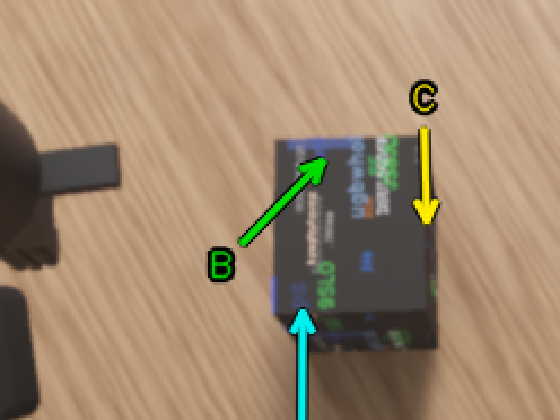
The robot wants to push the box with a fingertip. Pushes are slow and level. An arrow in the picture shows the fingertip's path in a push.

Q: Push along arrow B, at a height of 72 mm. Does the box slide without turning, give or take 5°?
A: No.
